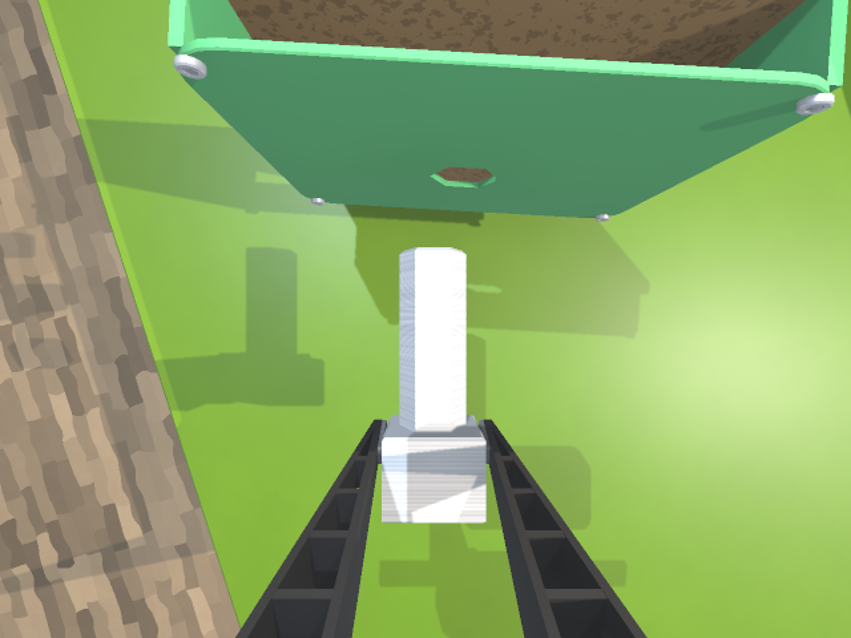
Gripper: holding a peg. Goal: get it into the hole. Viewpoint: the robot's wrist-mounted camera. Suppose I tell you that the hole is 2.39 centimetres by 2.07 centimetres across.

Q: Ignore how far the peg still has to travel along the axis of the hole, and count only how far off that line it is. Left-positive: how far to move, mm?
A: -9.3 mm
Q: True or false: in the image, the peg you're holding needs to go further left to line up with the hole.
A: False
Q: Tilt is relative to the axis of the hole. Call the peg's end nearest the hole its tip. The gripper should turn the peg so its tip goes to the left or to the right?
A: So the tip goes to the right.
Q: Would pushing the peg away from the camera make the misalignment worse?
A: No
